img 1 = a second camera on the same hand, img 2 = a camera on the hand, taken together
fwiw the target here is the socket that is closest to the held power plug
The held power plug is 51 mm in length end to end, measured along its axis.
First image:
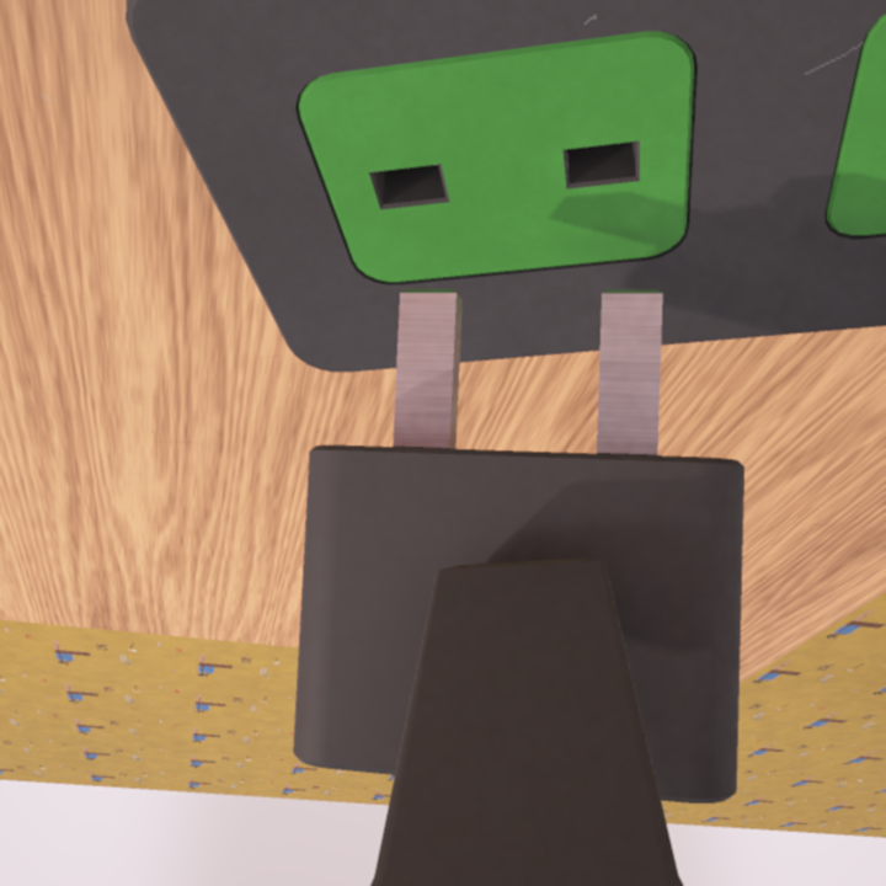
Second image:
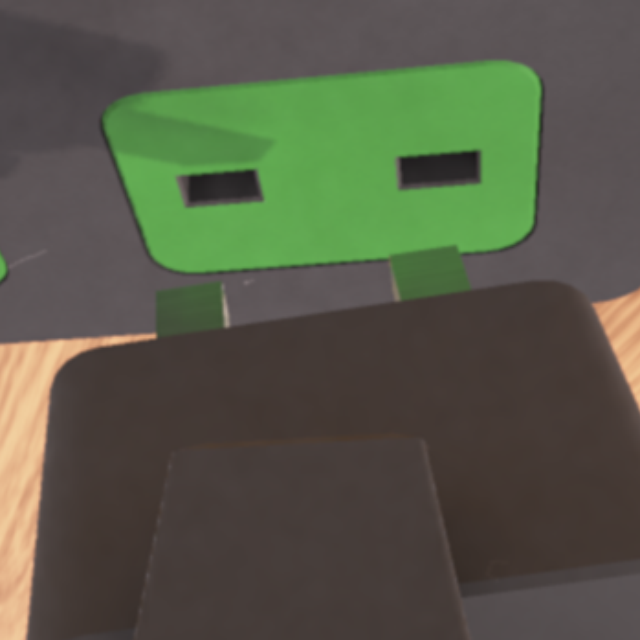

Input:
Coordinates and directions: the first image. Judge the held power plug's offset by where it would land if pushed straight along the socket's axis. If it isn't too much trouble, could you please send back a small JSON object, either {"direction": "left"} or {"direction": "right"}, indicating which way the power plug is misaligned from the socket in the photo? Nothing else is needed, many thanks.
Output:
{"direction": "right"}
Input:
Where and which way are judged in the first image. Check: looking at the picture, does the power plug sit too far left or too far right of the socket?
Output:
Too far right
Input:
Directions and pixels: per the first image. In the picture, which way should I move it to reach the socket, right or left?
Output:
left
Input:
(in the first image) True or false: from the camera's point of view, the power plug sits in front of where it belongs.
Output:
False
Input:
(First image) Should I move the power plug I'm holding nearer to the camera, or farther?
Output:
I should move it nearer.
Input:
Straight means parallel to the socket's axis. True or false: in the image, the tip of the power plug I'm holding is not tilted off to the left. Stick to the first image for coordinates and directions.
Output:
True
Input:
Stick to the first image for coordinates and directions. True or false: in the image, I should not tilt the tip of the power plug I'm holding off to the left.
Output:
False
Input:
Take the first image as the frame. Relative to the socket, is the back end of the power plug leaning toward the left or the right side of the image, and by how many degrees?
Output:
Toward the left side, 3.9 degrees
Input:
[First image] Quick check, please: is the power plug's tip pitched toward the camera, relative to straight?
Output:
Yes
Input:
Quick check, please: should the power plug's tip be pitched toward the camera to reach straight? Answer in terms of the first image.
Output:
No
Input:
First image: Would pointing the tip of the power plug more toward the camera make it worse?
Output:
Yes
